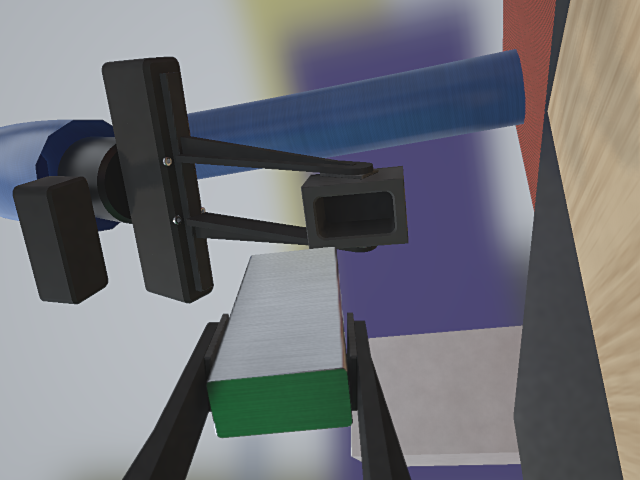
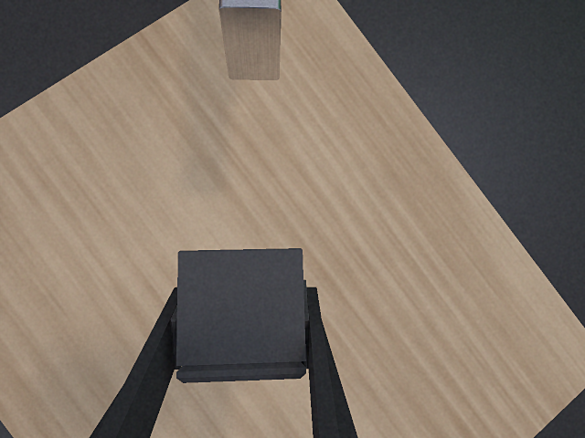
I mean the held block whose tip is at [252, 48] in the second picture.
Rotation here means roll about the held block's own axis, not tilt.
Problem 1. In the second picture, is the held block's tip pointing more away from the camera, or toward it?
toward
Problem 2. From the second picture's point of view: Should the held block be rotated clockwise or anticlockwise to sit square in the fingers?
anticlockwise
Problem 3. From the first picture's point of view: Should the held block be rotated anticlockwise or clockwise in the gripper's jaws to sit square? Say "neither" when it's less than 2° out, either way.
clockwise
